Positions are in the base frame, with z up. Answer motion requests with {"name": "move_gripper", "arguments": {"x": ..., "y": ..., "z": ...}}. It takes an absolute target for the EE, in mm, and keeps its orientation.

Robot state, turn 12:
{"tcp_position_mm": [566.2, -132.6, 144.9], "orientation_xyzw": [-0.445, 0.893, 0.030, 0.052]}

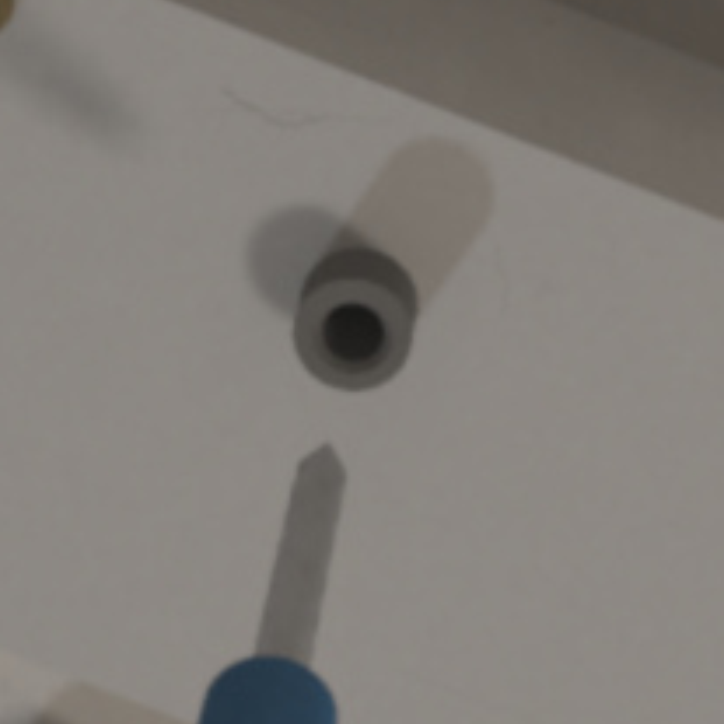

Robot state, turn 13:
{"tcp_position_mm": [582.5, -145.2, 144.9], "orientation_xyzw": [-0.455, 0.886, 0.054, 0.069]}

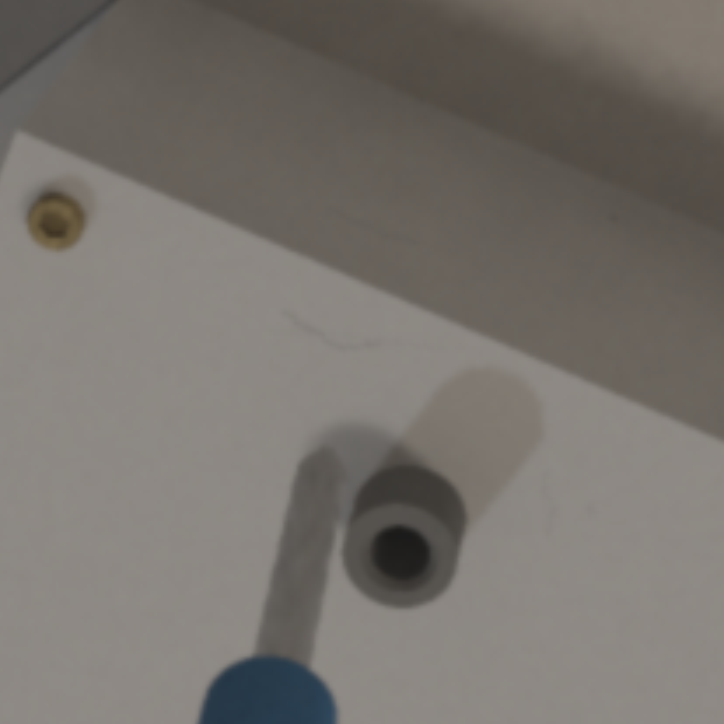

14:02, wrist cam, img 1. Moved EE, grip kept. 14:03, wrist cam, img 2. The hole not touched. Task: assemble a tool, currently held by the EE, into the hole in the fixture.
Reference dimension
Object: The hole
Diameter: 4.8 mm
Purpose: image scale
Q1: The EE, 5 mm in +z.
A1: {"name": "move_gripper", "arguments": {"x": 582.5, "y": -145.2, "z": 149.9}}
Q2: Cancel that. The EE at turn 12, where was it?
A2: [566.2, -132.6, 144.9]
